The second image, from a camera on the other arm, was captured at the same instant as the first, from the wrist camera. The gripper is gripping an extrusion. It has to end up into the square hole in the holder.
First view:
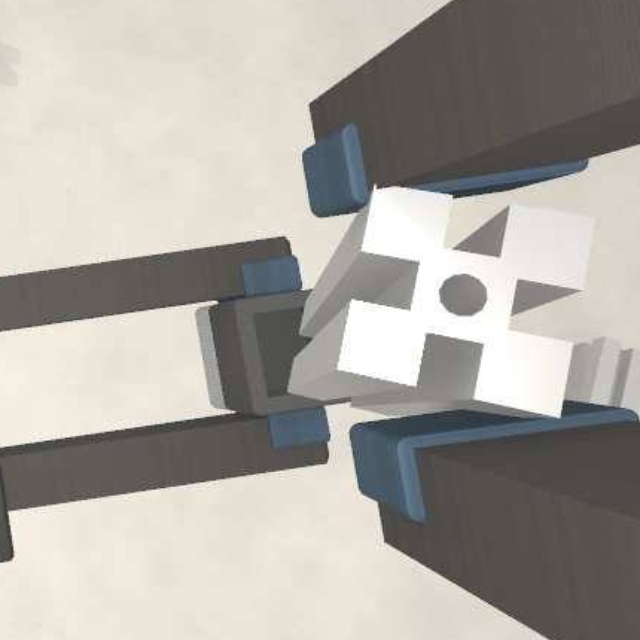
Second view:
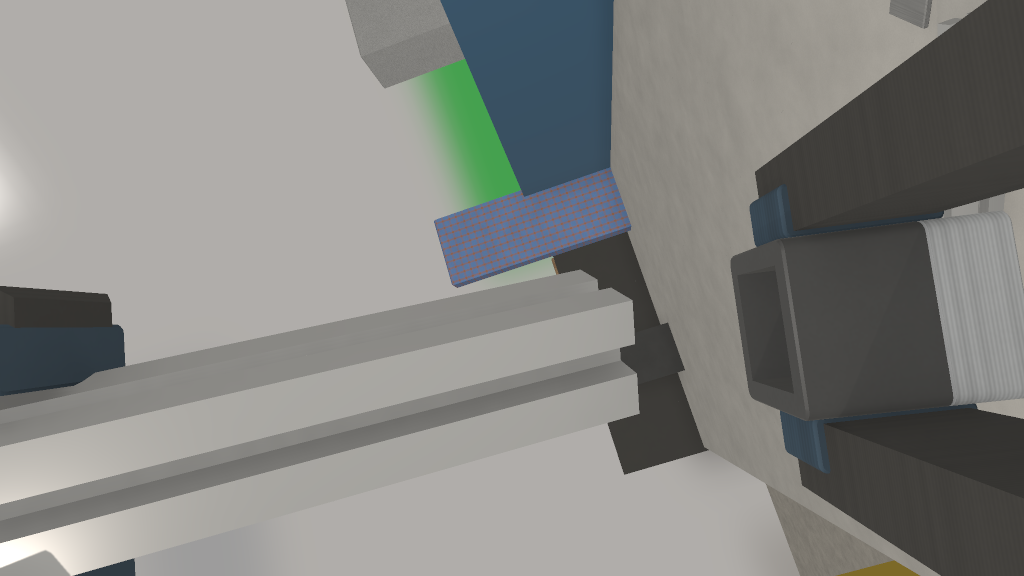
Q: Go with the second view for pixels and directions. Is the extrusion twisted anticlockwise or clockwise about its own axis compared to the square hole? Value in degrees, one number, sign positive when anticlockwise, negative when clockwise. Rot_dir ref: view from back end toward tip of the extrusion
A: -22
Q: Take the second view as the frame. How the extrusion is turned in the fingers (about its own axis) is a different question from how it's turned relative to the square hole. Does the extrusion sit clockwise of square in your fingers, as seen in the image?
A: Yes
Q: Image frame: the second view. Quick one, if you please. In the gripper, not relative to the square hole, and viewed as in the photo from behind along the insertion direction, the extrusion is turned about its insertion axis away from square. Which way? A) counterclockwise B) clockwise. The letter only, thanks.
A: B
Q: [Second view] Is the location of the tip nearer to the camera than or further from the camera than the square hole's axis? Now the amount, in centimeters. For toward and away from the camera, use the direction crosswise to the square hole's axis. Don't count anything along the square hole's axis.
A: nearer, 0.2 cm
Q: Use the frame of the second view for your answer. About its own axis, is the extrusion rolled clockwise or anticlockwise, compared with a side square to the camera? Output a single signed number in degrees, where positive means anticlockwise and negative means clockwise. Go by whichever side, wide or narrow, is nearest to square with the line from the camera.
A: -26
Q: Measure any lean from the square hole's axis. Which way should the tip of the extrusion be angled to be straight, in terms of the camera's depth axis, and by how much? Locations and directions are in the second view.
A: Toward the camera, 18°
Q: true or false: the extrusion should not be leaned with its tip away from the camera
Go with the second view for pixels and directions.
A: true
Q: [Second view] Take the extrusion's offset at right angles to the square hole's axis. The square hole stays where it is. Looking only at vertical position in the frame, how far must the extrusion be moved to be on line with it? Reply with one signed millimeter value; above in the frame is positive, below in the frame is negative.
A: -2 mm
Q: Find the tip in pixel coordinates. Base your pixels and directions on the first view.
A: x=346, y=357
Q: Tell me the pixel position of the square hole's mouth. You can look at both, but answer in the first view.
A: x=301, y=349
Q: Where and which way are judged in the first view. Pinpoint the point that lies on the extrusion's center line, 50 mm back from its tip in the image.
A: x=382, y=338
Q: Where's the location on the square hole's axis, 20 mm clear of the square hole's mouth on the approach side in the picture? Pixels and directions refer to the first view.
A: x=339, y=348
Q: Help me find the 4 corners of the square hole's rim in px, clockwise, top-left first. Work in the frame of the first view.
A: x=252, y=313, x=334, y=302, x=350, y=385, x=267, y=397
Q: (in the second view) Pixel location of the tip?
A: x=608, y=337
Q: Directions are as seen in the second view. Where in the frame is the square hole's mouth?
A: x=762, y=328
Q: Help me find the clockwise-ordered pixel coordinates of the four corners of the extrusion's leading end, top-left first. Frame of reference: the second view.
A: x=580, y=269, x=632, y=300, x=639, y=413, x=588, y=366
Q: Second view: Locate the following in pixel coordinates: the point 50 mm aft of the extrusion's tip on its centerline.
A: x=314, y=409
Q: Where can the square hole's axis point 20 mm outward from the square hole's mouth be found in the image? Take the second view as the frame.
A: x=647, y=341
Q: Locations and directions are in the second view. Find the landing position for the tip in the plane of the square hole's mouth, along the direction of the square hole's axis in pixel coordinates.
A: x=765, y=318
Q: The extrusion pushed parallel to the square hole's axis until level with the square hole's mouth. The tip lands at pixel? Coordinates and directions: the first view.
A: x=293, y=357
